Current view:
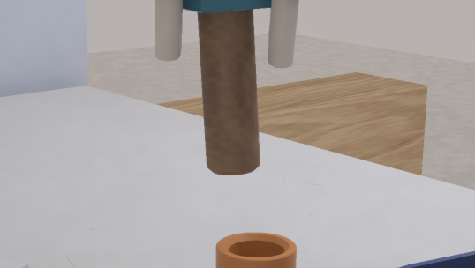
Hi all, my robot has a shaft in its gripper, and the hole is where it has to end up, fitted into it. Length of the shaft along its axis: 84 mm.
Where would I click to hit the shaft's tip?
(233, 169)
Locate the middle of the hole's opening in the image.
(256, 245)
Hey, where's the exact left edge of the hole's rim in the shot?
(228, 245)
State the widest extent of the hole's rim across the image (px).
57 px
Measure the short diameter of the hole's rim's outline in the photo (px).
20 px
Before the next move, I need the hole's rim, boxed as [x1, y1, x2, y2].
[228, 235, 284, 255]
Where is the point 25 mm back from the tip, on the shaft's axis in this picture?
(230, 108)
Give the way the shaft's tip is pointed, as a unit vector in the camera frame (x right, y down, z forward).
[0.04, 0.97, 0.24]
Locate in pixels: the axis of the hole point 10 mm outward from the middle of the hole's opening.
(256, 221)
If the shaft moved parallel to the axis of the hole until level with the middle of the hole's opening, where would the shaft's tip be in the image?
(232, 240)
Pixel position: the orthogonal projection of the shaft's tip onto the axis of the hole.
(257, 173)
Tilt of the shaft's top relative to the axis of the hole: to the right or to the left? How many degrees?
Left, 4 deg
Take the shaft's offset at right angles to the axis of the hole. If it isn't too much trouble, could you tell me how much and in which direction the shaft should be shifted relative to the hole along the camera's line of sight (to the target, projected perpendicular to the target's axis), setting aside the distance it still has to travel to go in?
5.7 mm toward the camera
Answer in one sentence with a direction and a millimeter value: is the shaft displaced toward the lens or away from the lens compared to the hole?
It is displaced 5.7 mm away from the lens.
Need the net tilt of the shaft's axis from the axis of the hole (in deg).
4 deg
